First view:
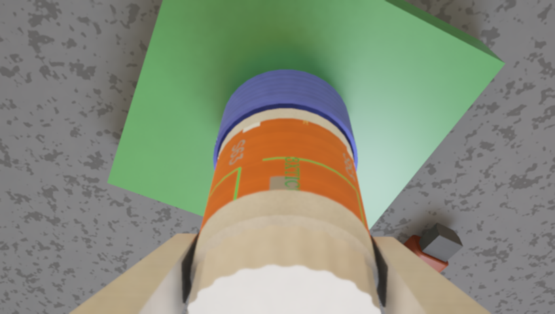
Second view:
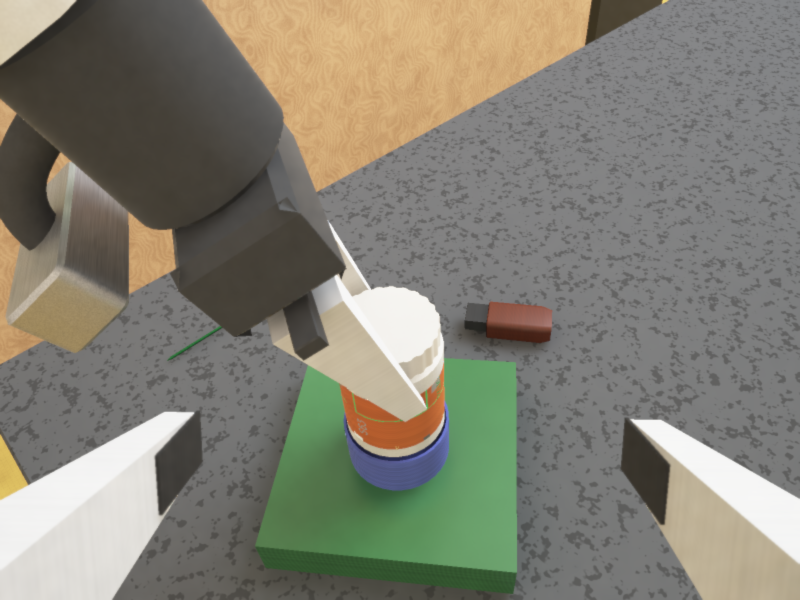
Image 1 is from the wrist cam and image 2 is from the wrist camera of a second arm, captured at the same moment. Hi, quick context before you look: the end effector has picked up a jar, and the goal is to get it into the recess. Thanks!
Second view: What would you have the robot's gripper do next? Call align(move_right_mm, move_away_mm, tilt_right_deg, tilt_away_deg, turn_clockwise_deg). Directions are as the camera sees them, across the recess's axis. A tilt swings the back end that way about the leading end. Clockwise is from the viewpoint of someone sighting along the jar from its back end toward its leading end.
align(0.0, -0.1, 0, 0, 0)
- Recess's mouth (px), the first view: (285, 164)
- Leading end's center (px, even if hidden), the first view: (285, 165)
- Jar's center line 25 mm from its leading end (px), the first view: (284, 209)
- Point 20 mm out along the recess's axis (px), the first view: (284, 199)
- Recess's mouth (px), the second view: (396, 416)
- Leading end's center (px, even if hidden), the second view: (396, 416)
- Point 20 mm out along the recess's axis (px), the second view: (393, 392)
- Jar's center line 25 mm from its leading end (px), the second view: (392, 386)
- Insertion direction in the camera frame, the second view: [0.06, 0.71, 0.70]
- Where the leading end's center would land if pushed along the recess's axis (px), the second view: (396, 416)
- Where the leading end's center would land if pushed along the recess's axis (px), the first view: (285, 164)
